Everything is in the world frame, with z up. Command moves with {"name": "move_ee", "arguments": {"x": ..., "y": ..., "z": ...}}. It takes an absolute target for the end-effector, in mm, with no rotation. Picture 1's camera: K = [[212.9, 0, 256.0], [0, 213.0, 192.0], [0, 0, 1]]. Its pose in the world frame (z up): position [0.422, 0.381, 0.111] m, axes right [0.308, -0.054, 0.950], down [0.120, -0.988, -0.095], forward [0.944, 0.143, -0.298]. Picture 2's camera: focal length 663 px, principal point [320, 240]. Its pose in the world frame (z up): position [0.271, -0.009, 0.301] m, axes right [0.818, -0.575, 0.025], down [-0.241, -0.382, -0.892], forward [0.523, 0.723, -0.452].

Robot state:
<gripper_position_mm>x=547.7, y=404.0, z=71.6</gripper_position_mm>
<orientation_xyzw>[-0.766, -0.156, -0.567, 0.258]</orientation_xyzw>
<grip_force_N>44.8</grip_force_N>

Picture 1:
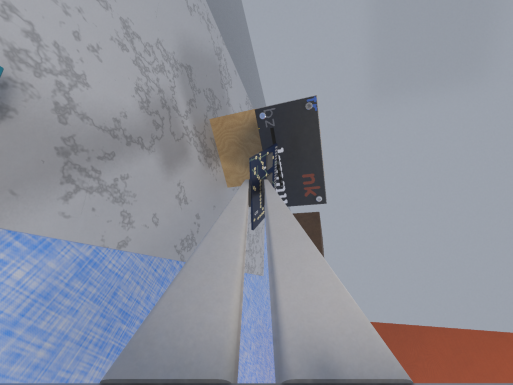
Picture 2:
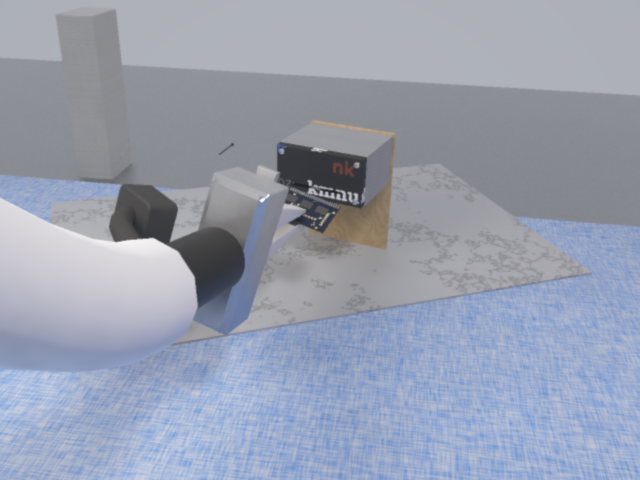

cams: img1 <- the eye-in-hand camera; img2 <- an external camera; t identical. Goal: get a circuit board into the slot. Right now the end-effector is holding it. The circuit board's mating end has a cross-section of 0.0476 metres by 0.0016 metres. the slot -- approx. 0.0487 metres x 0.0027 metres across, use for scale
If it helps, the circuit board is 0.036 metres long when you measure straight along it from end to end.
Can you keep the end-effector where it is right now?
{"name": "move_ee", "arguments": {"x": 547.7, "y": 404.0, "z": 71.6}}
